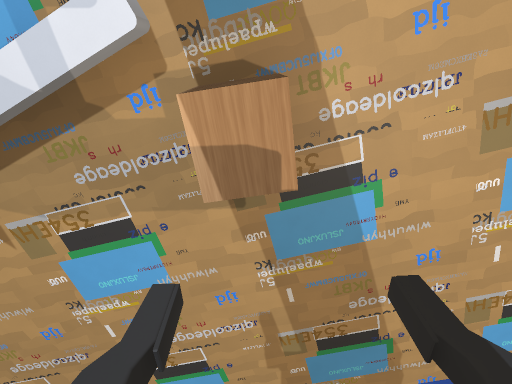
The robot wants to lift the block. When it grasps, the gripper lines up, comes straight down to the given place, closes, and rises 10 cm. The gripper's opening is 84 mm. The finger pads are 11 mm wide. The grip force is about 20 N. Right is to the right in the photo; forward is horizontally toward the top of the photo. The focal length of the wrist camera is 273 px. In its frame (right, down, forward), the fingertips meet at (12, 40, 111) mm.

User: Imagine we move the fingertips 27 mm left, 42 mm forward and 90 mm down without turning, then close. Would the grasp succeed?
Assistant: Yes

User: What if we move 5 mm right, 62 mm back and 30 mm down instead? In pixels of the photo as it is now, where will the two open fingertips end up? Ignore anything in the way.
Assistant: (213, 332) and (353, 328)

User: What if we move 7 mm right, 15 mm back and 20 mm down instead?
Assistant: (209, 284) and (379, 278)
